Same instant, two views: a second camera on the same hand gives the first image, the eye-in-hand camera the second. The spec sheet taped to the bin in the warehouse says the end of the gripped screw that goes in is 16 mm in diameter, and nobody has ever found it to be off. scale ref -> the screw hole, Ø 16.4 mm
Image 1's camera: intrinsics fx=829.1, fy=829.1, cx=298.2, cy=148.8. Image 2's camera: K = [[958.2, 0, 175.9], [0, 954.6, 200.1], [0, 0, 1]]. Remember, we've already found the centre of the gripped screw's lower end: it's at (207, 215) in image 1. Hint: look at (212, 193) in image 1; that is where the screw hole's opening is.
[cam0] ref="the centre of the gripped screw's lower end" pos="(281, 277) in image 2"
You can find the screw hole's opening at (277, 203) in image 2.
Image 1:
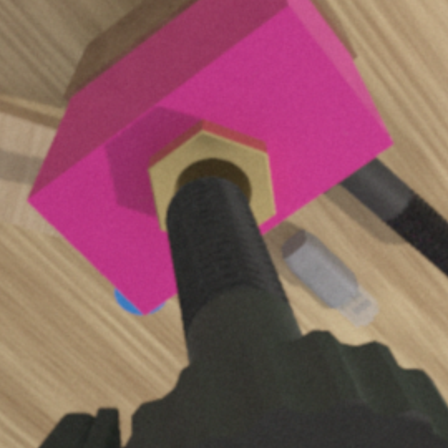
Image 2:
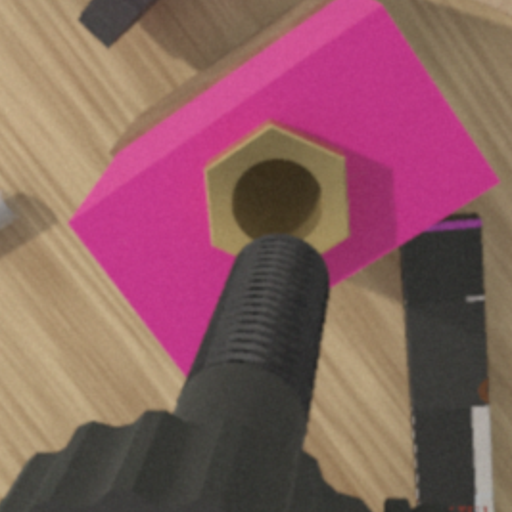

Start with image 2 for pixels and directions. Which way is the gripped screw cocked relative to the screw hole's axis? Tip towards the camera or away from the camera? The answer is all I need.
Towards

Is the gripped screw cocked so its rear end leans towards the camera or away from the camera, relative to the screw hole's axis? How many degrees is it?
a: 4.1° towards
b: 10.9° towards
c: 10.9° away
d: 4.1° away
d

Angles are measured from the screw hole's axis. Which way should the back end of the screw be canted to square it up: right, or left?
It should be canted right.

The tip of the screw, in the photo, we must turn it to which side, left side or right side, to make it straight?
left

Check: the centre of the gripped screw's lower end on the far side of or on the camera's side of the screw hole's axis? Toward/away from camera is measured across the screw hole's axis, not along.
Far side

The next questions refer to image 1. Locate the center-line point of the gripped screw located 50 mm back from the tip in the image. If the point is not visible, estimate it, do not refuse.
(252, 373)

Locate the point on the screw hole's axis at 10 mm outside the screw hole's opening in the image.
(212, 216)

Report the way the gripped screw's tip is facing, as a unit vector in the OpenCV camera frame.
[-0.21, -0.33, 0.92]

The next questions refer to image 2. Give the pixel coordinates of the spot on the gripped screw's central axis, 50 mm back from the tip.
(229, 460)

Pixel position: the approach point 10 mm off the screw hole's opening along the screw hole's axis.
(277, 219)

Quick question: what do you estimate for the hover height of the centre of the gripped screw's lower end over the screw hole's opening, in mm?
21.1 mm

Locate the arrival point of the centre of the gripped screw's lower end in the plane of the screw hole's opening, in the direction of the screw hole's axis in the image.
(279, 238)

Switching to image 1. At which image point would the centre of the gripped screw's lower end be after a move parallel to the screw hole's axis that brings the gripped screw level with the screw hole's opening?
(208, 165)
